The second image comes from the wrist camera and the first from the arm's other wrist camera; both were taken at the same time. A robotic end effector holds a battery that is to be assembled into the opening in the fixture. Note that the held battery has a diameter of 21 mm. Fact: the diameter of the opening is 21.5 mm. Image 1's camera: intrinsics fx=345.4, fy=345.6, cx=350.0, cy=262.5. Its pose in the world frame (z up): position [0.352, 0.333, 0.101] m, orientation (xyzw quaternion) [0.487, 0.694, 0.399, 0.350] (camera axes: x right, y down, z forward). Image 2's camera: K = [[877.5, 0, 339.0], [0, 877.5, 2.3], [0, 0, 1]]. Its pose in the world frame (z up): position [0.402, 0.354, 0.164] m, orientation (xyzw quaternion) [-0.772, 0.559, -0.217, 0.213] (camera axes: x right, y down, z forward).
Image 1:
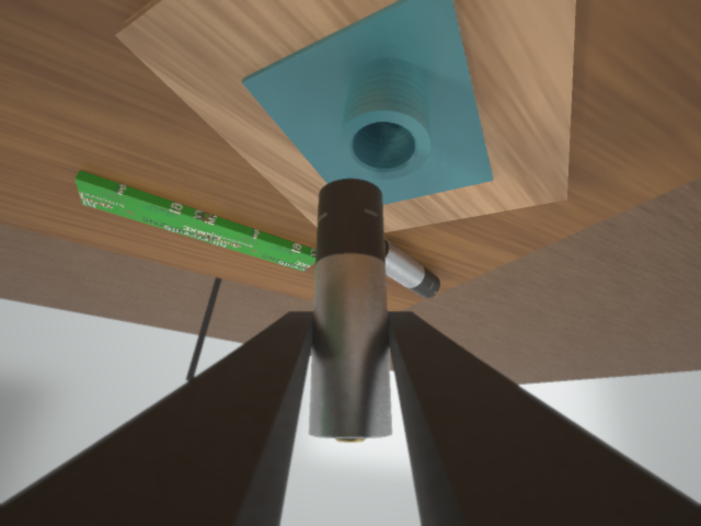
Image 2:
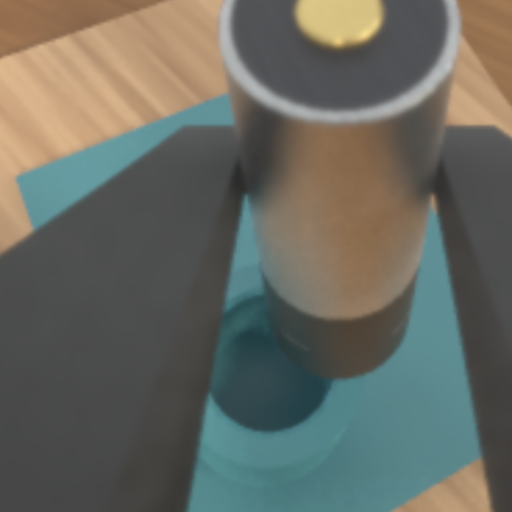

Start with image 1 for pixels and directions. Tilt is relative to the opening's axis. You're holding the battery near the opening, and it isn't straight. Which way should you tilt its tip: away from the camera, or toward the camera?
away

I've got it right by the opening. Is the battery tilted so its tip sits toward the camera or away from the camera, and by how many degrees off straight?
Tip toward the camera, 4°

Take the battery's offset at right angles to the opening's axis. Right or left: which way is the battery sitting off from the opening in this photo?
left

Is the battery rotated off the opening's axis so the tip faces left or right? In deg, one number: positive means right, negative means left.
-6

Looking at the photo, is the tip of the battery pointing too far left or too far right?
It's pointing too far left.

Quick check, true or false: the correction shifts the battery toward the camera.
True

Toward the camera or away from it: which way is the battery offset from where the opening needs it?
Away
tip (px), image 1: (350, 196)
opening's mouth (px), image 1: (383, 149)
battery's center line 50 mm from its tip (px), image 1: (350, 353)
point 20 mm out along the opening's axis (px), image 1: (379, 196)
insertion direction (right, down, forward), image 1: [0.10, -0.89, 0.44]
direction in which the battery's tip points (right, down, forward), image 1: [0.00, -0.93, 0.38]
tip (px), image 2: (339, 306)
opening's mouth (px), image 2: (270, 358)
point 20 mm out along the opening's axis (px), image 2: (275, 325)
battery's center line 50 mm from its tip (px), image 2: (339, 134)
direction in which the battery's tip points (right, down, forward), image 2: [0.00, 0.63, 0.78]
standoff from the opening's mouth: 18.3 mm
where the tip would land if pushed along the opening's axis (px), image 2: (328, 338)
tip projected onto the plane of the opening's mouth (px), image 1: (355, 154)

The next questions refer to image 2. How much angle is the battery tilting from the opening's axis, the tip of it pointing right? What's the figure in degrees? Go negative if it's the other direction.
6
